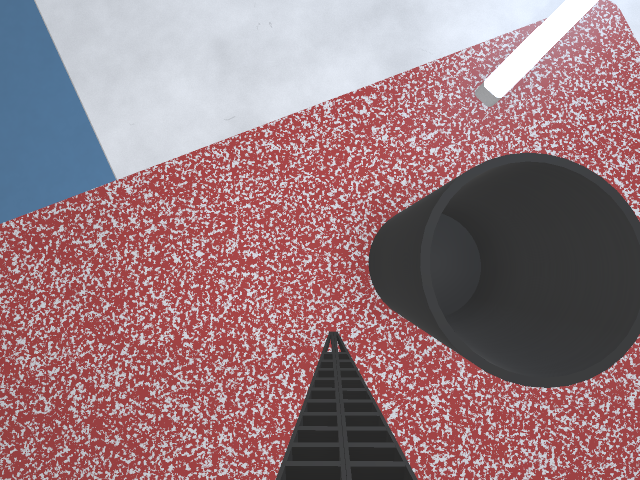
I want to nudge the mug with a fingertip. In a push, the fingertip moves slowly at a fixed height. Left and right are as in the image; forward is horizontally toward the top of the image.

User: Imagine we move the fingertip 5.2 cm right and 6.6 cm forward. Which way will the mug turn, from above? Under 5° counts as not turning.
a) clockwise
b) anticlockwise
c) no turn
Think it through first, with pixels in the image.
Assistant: The push goes from [333, 334] to [406, 238].
In the image, it goes mostly up.
The center of mass is at [464, 267]. Projected to the push's height, it's at [440, 266].
The push's line passes left of the center of mass.
Pushing up, left of the center of mass, turns it clockwise.
Answer: a

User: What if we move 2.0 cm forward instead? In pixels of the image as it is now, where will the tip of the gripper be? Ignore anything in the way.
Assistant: [333, 303]

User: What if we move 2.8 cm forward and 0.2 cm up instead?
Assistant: [333, 292]

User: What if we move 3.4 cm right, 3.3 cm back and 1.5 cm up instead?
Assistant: [390, 395]
